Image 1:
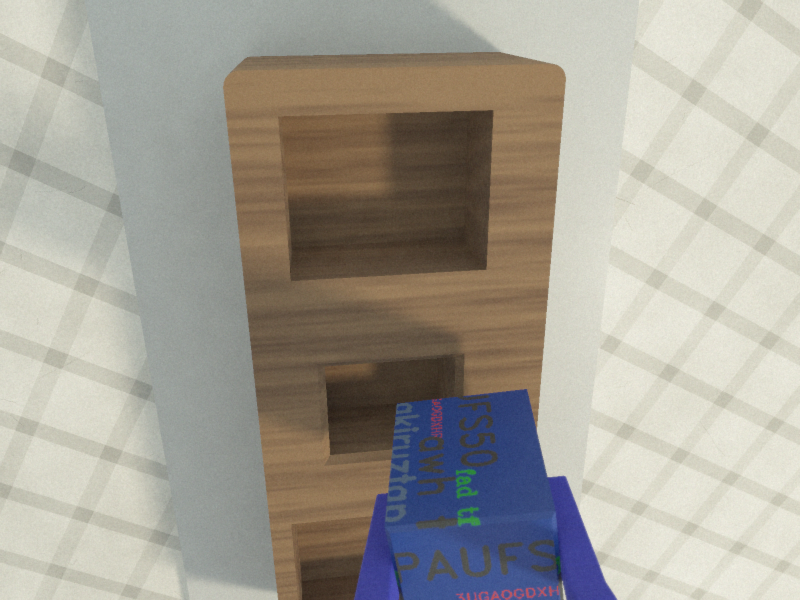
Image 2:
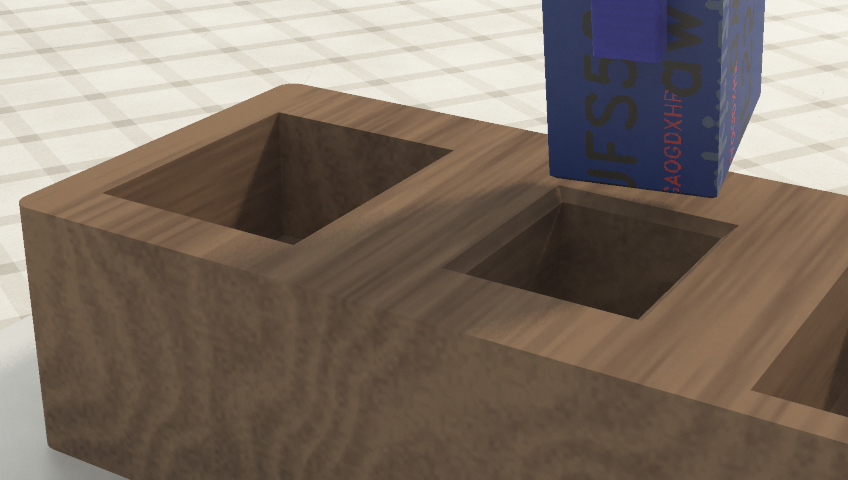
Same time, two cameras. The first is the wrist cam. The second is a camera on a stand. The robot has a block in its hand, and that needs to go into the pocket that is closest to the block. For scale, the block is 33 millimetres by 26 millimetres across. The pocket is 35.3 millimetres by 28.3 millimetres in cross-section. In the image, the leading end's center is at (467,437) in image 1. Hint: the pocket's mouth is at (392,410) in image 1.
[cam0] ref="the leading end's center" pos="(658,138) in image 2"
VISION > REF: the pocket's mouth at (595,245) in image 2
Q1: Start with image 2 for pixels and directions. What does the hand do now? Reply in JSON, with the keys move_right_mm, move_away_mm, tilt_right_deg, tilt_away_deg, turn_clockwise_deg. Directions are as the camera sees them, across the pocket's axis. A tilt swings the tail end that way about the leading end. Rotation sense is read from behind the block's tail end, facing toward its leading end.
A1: {"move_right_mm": -8.6, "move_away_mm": -16.0, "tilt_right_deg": 4, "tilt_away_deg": 10, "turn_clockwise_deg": 9}
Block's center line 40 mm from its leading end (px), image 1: (475,549)
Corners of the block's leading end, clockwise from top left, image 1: (401,404), (523,390), (531,468), (415,480)
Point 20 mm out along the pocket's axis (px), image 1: (402,454)
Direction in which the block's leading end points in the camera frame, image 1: [0.05, -0.40, 0.92]
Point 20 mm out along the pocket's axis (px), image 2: (603,123)
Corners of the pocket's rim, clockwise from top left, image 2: (459,266), (563,191), (722,226), (634,311)
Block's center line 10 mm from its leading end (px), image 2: (659,83)
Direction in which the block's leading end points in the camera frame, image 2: [0.09, 0.83, 0.55]
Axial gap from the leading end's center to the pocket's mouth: 12 mm
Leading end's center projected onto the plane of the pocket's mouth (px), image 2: (653,210)
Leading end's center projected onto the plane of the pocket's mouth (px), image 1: (457,411)
